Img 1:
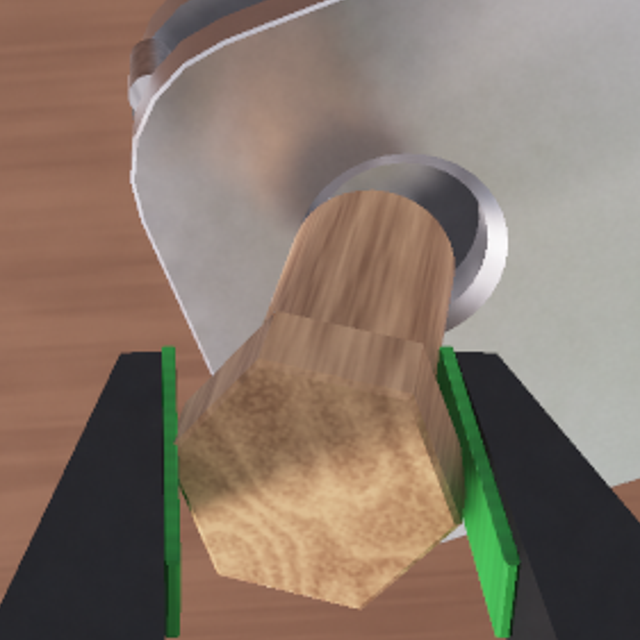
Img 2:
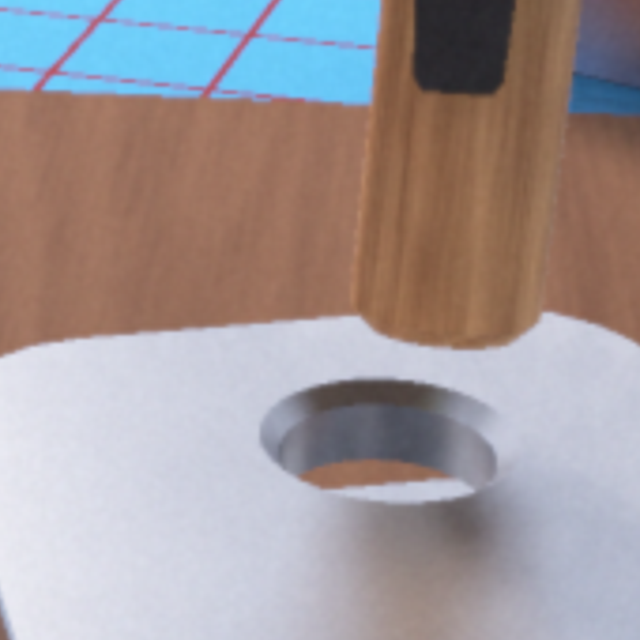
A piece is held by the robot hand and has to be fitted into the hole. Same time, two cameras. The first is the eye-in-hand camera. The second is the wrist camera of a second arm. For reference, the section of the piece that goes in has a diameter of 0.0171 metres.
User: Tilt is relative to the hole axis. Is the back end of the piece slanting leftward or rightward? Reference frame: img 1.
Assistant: It slants leftward.
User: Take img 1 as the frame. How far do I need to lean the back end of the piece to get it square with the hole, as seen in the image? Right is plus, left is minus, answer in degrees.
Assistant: 12°
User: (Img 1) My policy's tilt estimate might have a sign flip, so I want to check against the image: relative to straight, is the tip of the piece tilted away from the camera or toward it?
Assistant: The tip is tilted away from the camera.
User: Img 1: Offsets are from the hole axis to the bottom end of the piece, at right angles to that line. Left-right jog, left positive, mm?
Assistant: -3.0 mm
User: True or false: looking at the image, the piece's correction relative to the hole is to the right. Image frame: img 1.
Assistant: True
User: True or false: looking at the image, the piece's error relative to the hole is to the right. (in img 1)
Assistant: False
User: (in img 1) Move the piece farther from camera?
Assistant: Yes
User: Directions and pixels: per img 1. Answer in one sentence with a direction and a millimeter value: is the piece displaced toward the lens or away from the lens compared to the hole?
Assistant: It is displaced 4.8 mm toward the lens.
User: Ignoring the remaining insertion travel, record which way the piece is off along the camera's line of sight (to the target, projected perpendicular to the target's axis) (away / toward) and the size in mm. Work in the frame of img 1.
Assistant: Toward, 4.8 mm
